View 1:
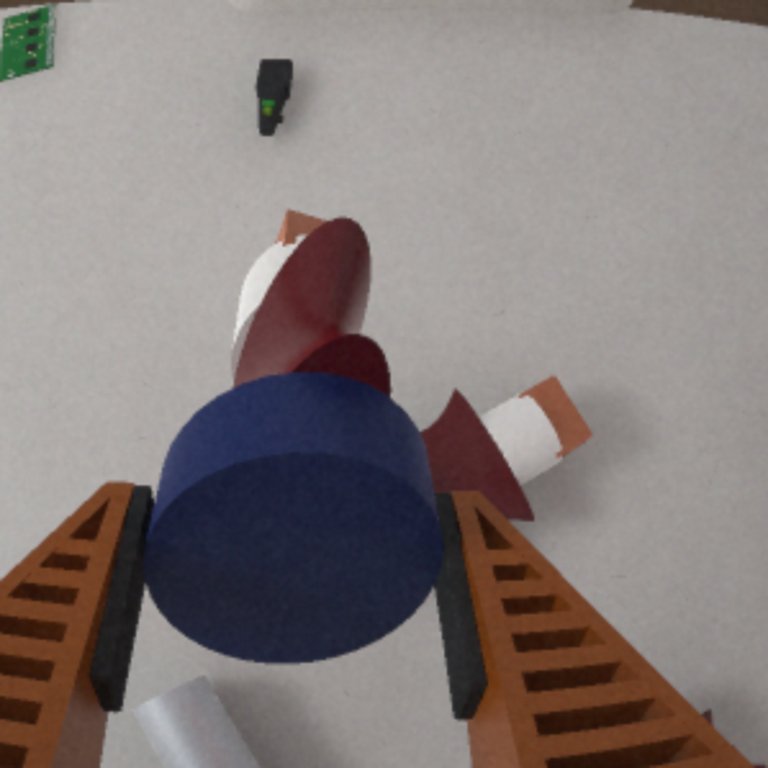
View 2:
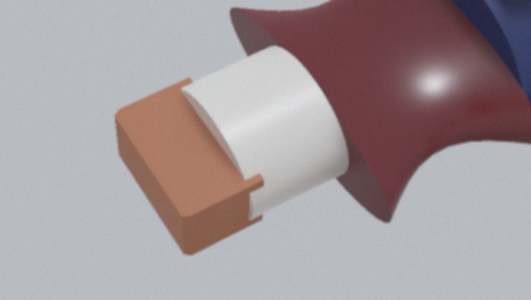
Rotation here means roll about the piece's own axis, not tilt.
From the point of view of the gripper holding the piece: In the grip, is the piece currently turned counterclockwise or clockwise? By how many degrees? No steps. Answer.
16 degrees clockwise

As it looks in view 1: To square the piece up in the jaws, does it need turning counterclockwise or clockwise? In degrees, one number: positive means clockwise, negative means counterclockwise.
-16

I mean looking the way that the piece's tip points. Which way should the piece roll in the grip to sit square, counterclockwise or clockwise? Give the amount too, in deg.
16 degrees counterclockwise
